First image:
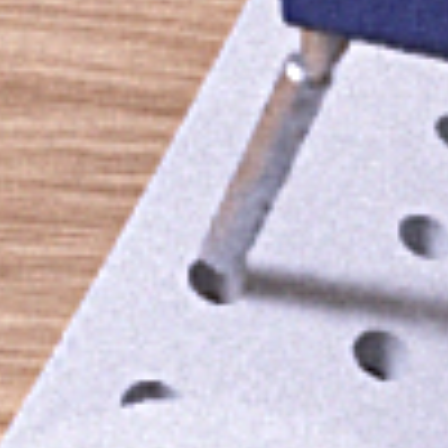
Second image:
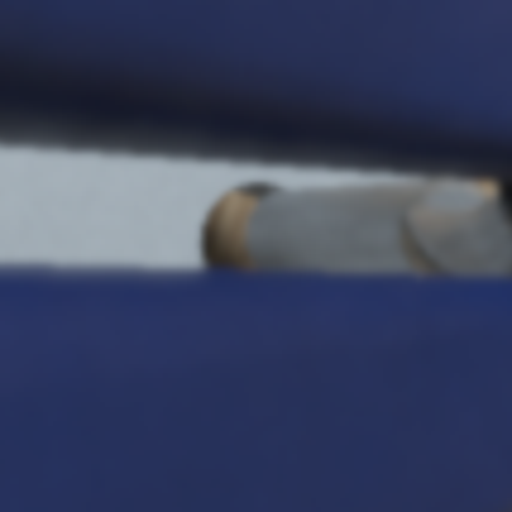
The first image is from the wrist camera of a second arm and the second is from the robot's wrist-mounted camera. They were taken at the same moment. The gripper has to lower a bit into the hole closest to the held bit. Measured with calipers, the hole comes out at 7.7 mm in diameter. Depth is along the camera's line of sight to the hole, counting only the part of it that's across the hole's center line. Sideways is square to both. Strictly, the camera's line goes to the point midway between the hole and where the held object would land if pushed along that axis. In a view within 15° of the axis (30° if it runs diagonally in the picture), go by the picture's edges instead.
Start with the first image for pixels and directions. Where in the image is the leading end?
[220, 257]
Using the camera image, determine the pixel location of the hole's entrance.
[218, 280]
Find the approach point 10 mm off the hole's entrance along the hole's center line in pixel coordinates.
[241, 223]
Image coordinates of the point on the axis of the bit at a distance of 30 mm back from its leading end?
[309, 69]
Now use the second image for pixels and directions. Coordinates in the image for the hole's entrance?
[260, 244]
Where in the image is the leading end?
[288, 235]
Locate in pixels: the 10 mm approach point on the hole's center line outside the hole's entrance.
[309, 232]
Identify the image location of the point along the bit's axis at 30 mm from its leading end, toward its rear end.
[450, 232]
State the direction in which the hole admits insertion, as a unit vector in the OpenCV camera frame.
[-0.43, 0.06, 0.90]
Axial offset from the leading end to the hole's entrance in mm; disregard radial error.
3 mm
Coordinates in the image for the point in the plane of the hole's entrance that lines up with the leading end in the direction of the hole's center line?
[272, 239]
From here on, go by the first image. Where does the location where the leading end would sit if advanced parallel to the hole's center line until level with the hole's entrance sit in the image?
[213, 276]
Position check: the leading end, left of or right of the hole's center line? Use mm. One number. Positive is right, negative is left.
-1
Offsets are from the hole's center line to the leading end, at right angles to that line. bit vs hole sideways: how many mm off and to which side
1 mm, left
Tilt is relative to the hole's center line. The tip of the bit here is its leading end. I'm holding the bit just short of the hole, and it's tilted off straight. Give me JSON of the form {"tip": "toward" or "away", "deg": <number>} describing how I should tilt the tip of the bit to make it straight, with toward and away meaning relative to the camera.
{"tip": "away", "deg": 2}
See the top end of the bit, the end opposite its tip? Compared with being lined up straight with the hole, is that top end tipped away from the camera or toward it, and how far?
Away from the camera, 2 degrees.
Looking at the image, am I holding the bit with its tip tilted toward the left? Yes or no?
Yes
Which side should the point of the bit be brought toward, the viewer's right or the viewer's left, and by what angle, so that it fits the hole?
The viewer's right, 3°
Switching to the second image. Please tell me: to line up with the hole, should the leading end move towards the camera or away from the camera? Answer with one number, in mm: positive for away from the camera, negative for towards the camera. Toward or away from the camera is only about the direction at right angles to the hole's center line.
-1
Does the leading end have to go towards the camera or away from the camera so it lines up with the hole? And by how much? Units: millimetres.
towards, 1 mm
